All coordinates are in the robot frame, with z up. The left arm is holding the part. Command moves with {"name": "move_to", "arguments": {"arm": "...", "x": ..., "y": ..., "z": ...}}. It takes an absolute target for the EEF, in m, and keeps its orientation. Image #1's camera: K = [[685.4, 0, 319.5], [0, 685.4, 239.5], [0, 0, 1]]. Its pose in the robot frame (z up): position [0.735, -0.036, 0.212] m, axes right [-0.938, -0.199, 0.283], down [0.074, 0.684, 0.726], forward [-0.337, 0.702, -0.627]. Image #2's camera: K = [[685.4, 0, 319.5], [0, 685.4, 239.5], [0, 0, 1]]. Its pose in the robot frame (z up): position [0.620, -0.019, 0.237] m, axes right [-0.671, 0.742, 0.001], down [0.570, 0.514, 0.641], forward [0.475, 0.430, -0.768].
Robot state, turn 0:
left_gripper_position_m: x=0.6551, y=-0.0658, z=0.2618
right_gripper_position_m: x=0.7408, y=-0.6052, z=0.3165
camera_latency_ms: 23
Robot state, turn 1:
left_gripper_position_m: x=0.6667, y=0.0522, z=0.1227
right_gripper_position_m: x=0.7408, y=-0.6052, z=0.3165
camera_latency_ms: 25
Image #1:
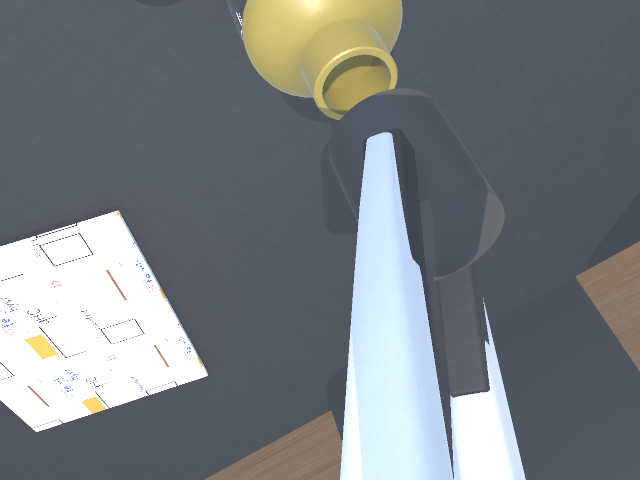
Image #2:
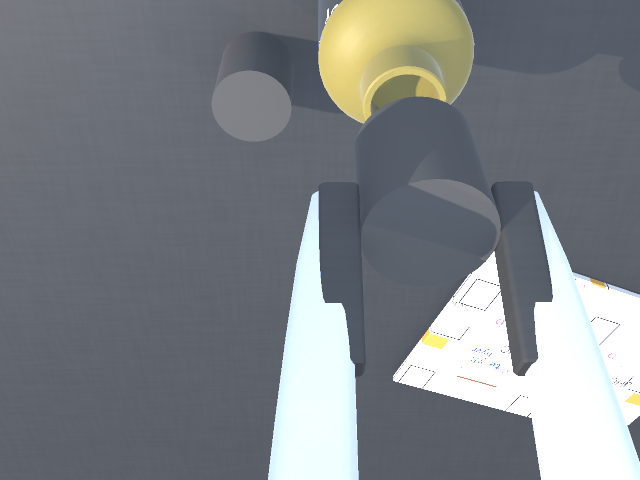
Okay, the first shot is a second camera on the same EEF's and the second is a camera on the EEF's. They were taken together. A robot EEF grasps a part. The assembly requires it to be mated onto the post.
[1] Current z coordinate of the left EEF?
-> 0.1227
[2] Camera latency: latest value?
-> 25 ms
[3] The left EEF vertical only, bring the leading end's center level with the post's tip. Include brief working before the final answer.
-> Now at x=0.6667, y=0.0522, z=0.1227
Move by x=0.0000, y=0.0000, z=-0.0199
x: 0.6667 + 0.0000 = 0.6667
y: 0.0522 + 0.0000 = 0.0522
z: 0.1227 - 0.0199 = 0.1028
Final answer: {"name": "move_to", "arguments": {"arm": "left", "x": 0.6667, "y": 0.0522, "z": 0.1028}}
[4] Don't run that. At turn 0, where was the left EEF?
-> x=0.6551, y=-0.0658, z=0.2618
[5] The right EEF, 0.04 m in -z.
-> {"name": "move_to", "arguments": {"arm": "right", "x": 0.7408, "y": -0.6052, "z": 0.2765}}
